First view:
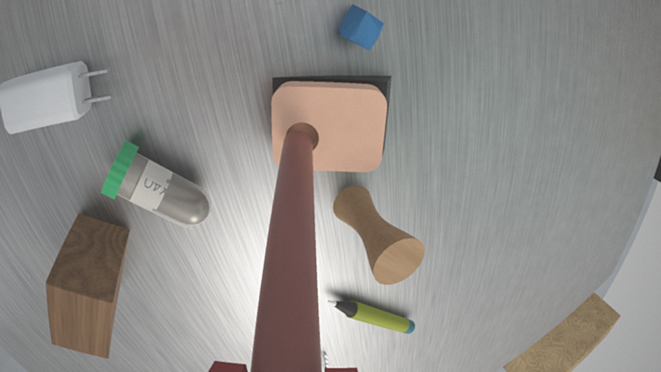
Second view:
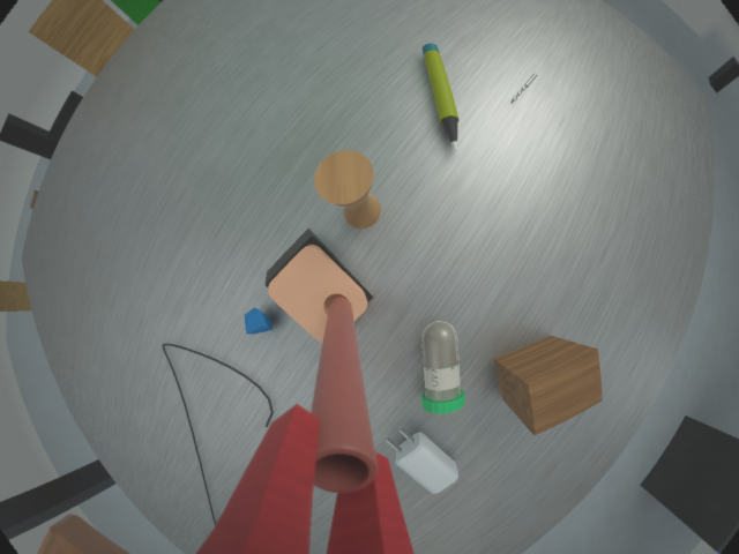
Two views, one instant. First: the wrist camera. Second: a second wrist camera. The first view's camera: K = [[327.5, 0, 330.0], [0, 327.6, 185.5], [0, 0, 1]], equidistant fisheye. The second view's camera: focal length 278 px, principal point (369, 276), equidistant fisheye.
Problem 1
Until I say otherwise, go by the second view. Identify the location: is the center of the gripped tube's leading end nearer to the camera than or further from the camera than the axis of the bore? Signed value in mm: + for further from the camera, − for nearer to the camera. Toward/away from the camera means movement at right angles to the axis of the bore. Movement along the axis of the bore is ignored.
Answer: 0.2
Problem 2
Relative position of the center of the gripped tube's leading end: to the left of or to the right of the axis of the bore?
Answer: Right
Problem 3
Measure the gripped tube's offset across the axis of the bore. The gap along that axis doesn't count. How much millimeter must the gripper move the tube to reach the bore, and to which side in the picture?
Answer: 2.5 mm to the left
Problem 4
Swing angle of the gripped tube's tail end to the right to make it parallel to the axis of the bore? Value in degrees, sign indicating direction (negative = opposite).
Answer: 1
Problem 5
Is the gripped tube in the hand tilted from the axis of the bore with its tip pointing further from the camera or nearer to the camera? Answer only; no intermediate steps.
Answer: Further
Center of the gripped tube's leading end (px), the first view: (297, 144)
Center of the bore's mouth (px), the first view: (302, 138)
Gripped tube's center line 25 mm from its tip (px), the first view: (296, 166)
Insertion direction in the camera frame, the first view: [0.00, -0.46, 0.89]
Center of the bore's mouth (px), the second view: (336, 306)
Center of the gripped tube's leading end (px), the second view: (340, 308)
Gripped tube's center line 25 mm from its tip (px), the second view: (340, 319)
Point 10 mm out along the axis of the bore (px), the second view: (336, 311)
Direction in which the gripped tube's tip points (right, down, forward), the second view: [-0.10, -0.13, 0.99]
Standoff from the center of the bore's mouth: 4.1 mm
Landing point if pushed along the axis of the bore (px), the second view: (340, 306)
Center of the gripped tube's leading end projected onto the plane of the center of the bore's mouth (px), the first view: (298, 141)
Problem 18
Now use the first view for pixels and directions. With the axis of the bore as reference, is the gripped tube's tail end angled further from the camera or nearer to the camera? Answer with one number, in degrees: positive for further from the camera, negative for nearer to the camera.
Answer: 1
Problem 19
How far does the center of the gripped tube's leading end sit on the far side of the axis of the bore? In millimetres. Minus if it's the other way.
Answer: 2.0
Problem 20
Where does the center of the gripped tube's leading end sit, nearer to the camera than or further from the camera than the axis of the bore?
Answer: Further
